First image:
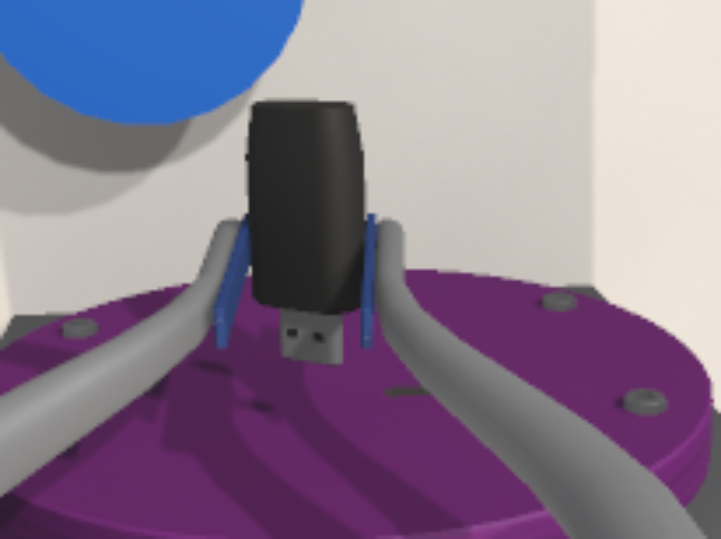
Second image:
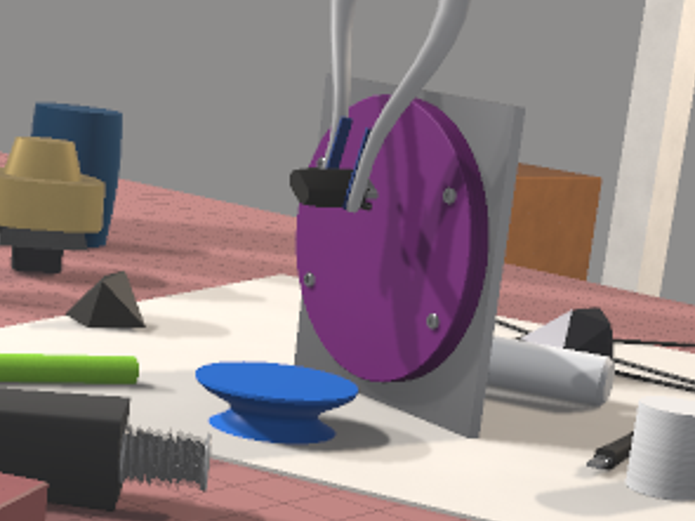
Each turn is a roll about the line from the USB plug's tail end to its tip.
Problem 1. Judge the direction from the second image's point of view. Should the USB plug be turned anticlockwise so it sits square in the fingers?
Yes
